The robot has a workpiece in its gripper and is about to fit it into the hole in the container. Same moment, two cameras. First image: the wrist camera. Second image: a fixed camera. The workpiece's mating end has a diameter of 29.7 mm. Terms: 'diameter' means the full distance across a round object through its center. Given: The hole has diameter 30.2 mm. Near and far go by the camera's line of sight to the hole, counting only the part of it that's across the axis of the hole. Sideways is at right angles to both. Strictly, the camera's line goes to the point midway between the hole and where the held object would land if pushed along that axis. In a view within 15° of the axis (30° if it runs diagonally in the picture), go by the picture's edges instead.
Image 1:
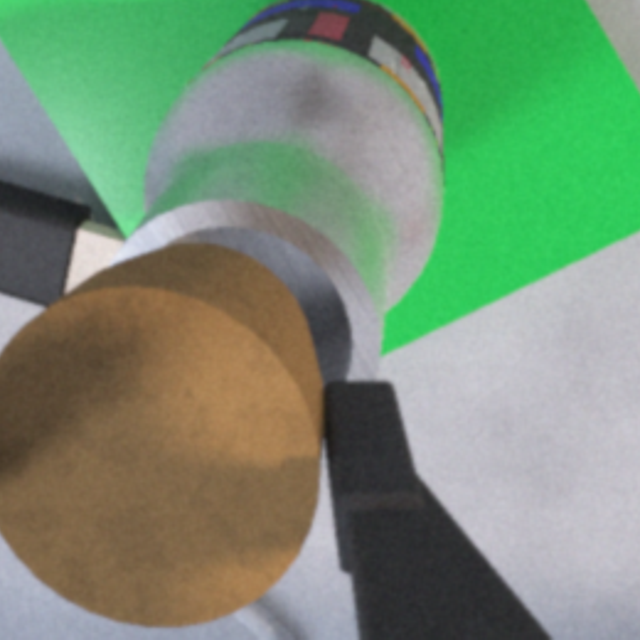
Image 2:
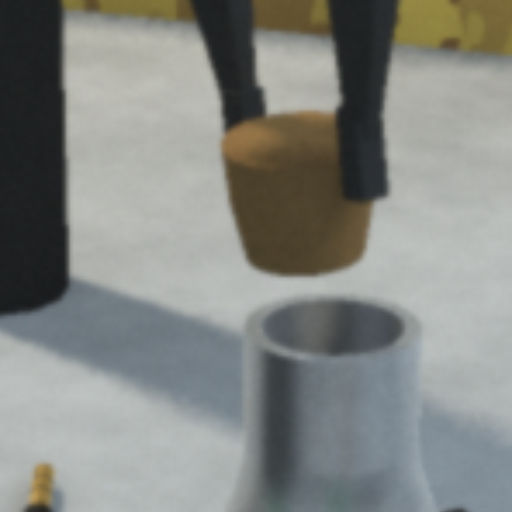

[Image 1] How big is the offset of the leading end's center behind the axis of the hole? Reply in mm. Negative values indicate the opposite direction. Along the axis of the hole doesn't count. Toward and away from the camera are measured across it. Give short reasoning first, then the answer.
Image 1: leading end at (201, 351), hole at (234, 338)
Image 2: leading end at (305, 251), hole at (333, 326)
Let g be the gap along the axis, d the offset away from image 1's camera, and s the offset to the right in image 1
s ≈ -3.0 mm
In image 1 it looks 2.6 mm out along the axis: 0.48 g + 0.88 d + 0.02 s = 2.6
In image 2 it looks 15.3 mm out along the axis: 0.92 g + 0.12 d + 0.37 s = 15.3
Solving: g = 18.8 mm, d = -7.2 mm
Final answer: -7.2
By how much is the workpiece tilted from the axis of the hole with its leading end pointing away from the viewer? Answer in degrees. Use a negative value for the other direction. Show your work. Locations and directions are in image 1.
If it were straight, the workpiece would be seen about 30° from end-on
It's seen about 25° from end-on
Its rear end leans 30 - 25 = 5° toward the viewer, so its leading end points away from the viewer
Final answer: 5
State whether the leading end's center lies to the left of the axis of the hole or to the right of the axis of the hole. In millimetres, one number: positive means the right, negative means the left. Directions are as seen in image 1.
-3.0
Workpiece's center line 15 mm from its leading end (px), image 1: (168, 411)
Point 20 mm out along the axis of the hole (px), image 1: (201, 421)
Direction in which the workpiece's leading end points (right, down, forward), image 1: [0.17, -0.12, 0.98]
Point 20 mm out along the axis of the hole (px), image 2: (334, 237)
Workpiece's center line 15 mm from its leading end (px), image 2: (301, 184)
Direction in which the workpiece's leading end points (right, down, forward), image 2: [0.05, 0.90, 0.43]
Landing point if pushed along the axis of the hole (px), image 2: (304, 335)
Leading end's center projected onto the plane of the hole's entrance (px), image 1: (232, 281)
